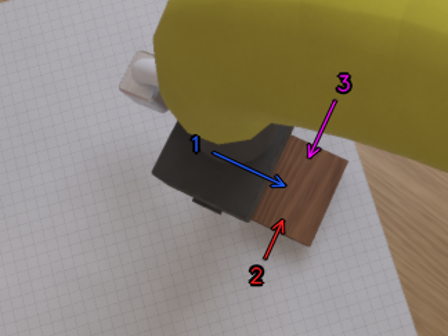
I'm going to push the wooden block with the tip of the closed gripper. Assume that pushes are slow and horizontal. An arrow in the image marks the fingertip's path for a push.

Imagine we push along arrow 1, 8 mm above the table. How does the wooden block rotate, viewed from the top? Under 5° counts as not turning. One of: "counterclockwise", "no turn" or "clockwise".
no turn

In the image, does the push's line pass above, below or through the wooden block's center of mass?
Through it

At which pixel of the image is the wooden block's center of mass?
(297, 190)

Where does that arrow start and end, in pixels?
From (213, 152) to (284, 185)
